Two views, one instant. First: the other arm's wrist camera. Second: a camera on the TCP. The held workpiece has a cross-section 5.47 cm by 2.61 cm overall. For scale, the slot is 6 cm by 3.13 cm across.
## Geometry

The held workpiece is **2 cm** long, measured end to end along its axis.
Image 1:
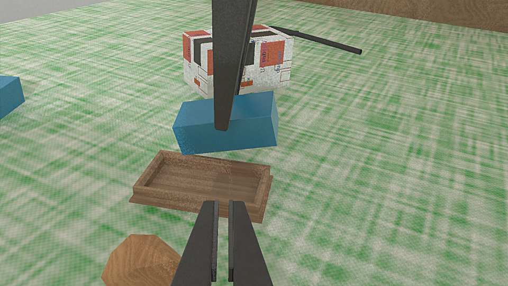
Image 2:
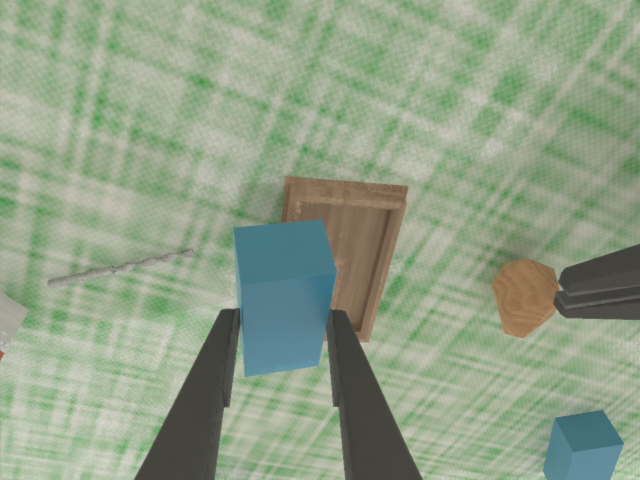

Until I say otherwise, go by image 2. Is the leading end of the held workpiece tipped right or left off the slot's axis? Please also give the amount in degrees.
6° left
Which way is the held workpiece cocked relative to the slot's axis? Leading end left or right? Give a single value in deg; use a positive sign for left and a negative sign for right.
6
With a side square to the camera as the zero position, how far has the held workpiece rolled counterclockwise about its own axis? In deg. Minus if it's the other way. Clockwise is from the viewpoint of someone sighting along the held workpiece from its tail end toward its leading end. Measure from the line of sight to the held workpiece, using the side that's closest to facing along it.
-8
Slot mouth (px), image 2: (334, 277)
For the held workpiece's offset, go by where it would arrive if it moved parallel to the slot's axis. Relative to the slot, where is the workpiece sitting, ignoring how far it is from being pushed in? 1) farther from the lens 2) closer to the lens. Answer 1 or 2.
2
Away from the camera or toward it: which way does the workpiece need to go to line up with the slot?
away
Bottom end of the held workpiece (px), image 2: (275, 278)
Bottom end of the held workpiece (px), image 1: (231, 137)
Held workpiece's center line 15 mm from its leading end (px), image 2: (283, 316)
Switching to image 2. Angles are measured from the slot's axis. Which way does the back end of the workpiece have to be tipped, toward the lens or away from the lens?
Toward the lens
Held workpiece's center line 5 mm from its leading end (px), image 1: (229, 130)
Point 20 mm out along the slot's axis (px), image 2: (341, 315)
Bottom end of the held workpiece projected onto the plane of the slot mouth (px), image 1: (231, 156)
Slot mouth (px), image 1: (205, 175)
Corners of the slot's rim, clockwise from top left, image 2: (302, 206), (393, 212), (361, 335), (285, 333)
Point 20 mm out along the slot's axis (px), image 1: (205, 144)
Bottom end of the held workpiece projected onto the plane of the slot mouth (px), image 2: (275, 253)
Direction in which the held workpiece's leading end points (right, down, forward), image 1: [0.19, 0.78, 0.59]
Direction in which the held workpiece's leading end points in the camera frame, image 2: [-0.21, -0.75, 0.63]
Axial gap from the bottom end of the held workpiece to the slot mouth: 14 mm
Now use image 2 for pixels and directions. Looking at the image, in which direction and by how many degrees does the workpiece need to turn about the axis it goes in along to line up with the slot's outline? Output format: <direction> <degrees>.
clockwise 4
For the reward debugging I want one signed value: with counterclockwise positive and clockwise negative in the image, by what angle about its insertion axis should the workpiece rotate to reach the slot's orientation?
-4°
